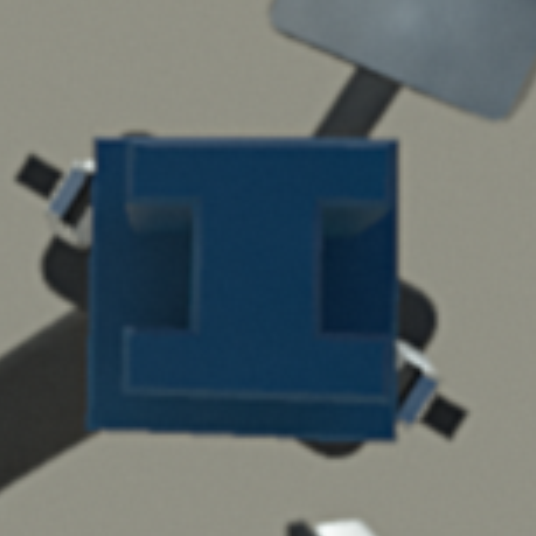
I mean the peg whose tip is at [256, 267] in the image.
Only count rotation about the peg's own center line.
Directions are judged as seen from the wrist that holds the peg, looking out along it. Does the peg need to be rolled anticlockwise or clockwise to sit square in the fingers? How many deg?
Anticlockwise, 30°
